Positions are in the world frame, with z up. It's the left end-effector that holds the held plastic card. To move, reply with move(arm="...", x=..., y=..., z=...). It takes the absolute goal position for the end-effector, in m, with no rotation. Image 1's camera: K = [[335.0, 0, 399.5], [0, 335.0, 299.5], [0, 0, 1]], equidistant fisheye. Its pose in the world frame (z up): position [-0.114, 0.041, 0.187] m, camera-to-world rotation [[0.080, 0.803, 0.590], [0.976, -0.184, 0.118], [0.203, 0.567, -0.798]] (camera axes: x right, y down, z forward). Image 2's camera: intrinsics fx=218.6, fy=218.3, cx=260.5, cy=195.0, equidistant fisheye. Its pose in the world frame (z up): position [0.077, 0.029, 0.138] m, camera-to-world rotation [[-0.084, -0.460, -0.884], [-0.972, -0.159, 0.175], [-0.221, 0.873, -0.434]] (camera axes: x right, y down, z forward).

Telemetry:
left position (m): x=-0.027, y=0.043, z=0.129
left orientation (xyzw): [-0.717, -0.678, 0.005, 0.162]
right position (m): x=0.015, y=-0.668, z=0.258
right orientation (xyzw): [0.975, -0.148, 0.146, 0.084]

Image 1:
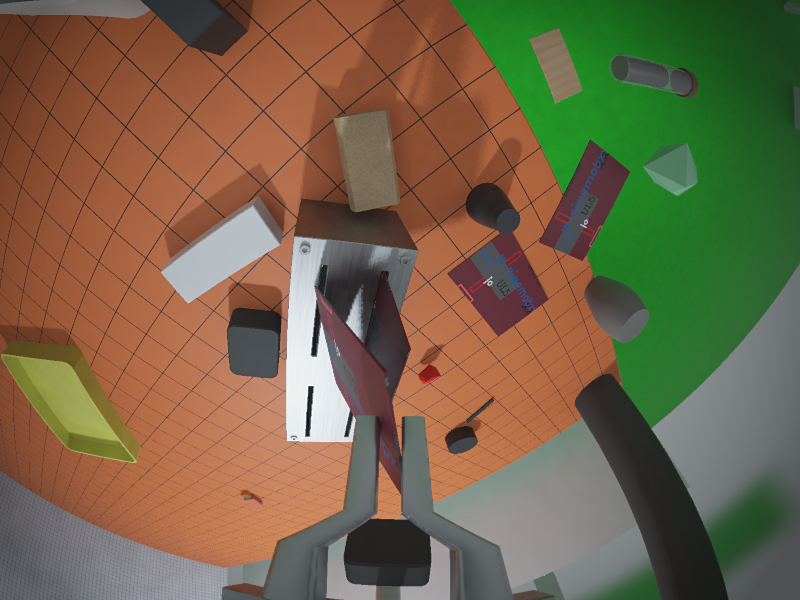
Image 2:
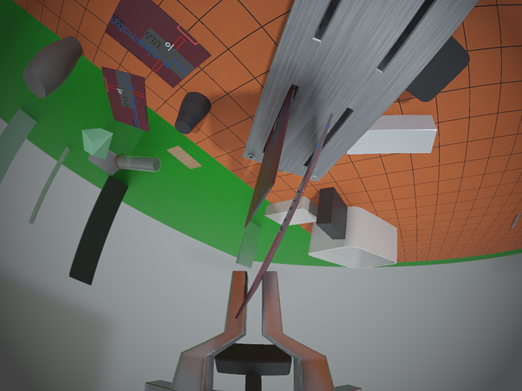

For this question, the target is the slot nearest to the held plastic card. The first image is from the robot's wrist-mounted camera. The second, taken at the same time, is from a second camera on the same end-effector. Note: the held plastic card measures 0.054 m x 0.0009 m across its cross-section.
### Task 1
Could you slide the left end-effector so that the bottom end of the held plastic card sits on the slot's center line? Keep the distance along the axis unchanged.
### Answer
move(arm="left", x=-0.036, y=0.041, z=0.129)
